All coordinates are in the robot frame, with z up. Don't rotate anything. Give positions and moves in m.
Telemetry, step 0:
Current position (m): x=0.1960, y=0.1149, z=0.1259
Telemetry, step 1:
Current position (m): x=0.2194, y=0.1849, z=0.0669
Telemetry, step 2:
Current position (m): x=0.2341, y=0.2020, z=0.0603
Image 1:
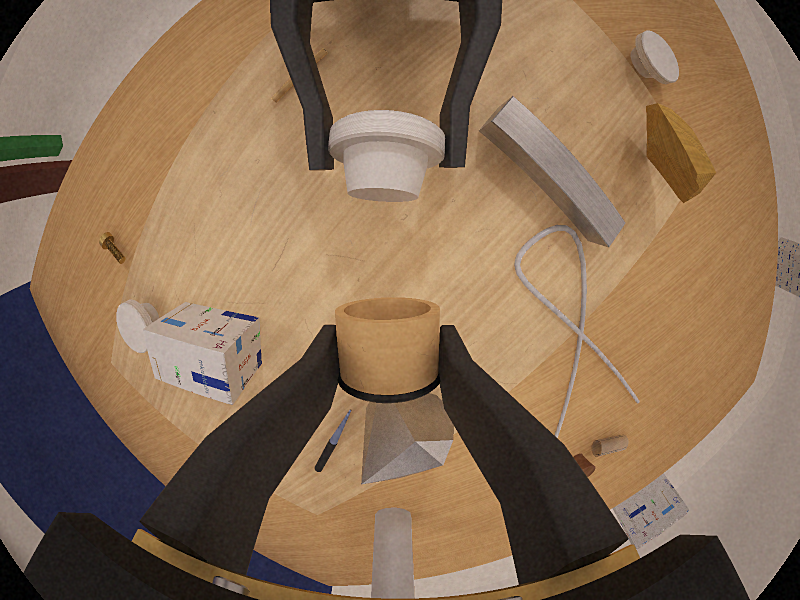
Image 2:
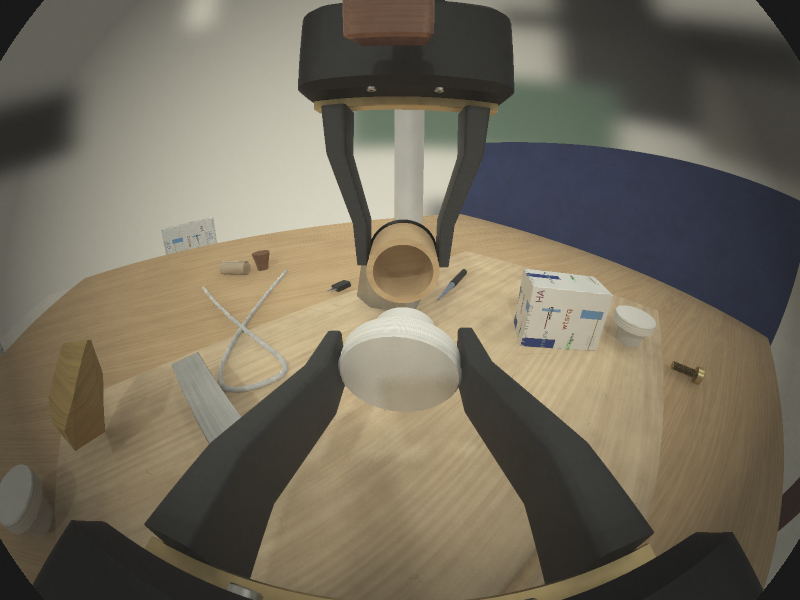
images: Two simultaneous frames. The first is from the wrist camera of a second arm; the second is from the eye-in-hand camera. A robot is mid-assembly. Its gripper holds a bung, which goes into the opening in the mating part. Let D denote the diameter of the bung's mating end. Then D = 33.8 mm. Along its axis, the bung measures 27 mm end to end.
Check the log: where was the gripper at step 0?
x=0.1960, y=0.1149, z=0.1259
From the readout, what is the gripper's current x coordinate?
0.2341 m
